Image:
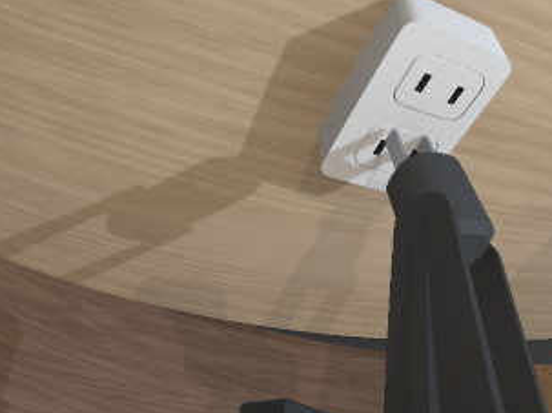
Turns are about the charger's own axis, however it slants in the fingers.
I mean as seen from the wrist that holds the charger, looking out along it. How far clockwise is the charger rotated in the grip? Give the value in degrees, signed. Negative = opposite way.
-29

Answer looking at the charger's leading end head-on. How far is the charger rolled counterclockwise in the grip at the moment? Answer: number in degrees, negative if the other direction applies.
-29

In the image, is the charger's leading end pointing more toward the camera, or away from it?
Away

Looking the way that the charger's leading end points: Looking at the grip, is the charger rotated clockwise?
No
